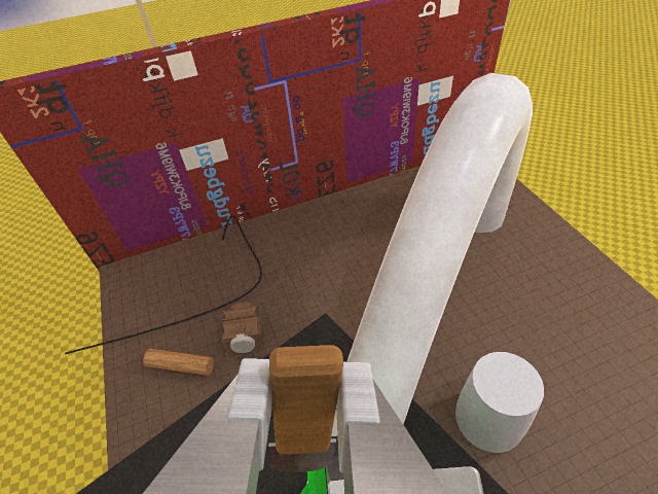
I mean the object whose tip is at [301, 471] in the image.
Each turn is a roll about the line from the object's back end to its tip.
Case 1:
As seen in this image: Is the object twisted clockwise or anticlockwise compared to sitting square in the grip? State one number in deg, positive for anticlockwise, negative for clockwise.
5
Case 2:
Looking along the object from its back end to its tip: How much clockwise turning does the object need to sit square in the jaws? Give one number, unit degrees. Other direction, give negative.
5
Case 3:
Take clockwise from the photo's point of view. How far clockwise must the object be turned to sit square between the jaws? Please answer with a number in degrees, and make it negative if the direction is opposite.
5
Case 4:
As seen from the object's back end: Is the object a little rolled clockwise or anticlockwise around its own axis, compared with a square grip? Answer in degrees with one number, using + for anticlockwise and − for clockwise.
5
